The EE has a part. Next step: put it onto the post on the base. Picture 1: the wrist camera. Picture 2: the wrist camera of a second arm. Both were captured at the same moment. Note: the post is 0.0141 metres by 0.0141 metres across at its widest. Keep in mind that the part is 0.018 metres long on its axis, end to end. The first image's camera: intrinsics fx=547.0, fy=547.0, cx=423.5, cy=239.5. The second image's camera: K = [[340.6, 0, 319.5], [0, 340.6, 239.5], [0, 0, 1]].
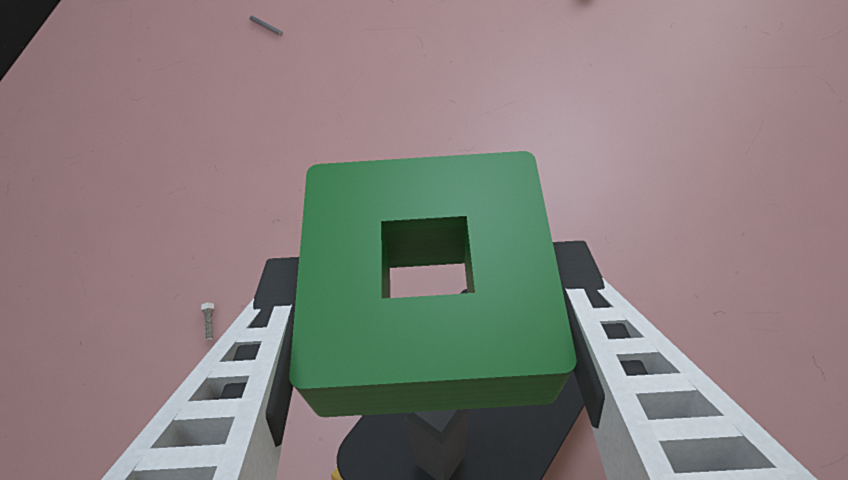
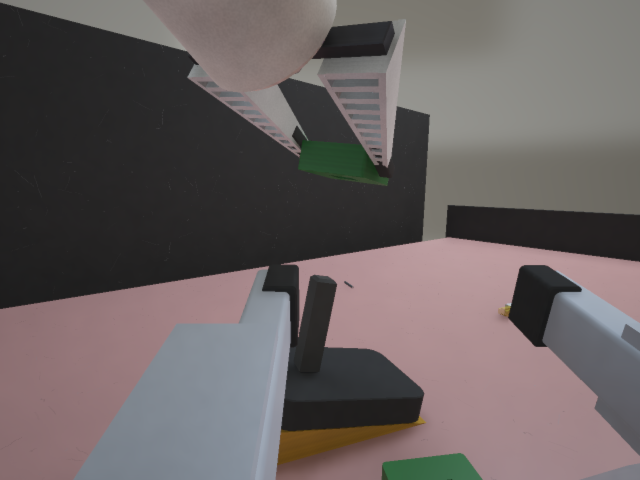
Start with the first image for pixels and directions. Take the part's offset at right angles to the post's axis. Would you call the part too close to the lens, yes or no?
No
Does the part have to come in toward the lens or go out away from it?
in
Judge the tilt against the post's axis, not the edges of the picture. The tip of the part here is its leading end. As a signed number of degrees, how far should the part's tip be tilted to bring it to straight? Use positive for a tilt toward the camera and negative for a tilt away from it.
+3°
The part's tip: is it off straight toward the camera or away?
Away, by 3°.
